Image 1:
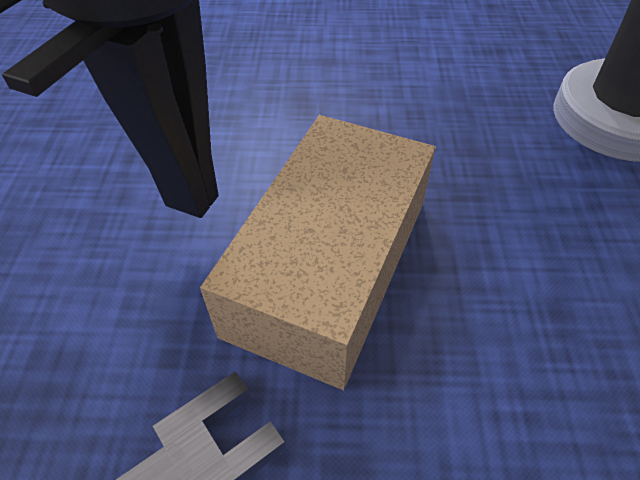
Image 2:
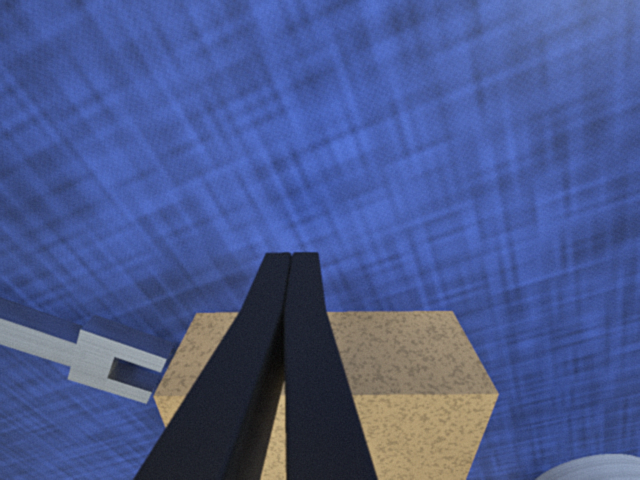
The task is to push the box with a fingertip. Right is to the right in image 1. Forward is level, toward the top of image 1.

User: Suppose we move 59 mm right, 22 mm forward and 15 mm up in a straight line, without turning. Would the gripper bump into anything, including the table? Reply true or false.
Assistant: true
